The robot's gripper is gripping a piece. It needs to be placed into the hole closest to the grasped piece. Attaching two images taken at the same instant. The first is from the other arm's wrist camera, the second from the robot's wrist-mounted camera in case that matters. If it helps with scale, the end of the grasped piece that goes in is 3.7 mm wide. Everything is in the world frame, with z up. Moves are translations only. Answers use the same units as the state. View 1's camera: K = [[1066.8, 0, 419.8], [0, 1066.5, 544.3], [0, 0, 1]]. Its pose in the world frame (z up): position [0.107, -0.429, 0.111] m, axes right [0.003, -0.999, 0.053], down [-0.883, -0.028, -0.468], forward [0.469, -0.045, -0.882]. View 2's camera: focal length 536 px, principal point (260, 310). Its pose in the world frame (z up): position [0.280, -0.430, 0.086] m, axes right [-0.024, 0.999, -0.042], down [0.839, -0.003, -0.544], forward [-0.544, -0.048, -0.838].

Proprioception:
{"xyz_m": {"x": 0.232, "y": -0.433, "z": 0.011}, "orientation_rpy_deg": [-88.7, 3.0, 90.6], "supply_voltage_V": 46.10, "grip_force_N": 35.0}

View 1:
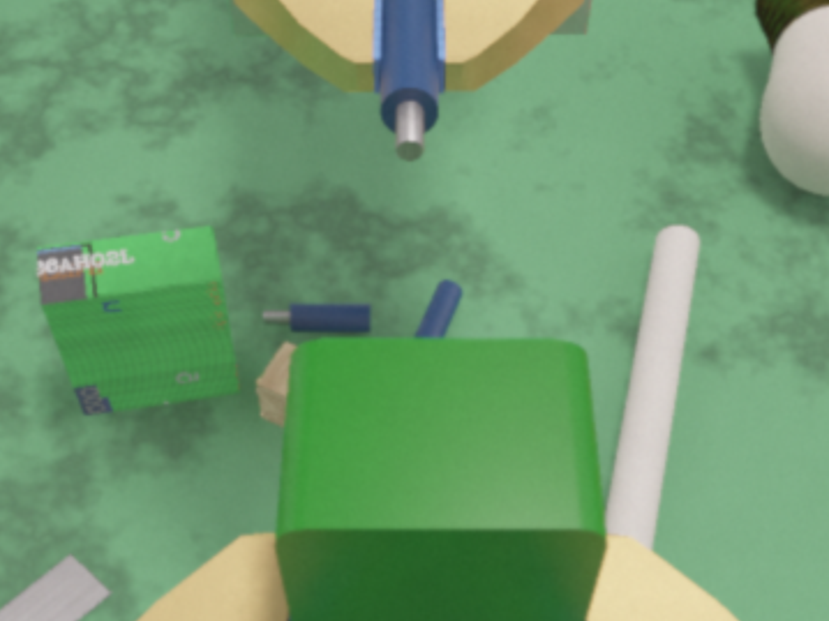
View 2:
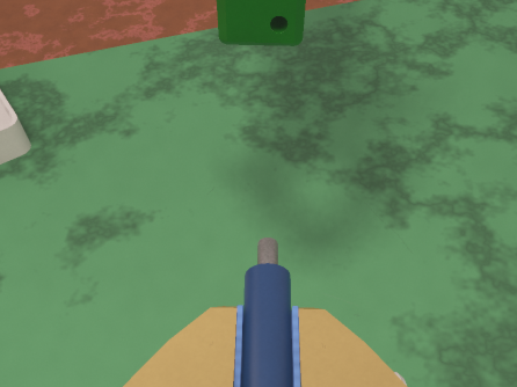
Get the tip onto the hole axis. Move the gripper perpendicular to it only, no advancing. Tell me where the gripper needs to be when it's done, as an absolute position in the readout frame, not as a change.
{"x": 0.232, "y": -0.431, "z": 0.011}

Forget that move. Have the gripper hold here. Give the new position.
{"x": 0.232, "y": -0.433, "z": 0.011}
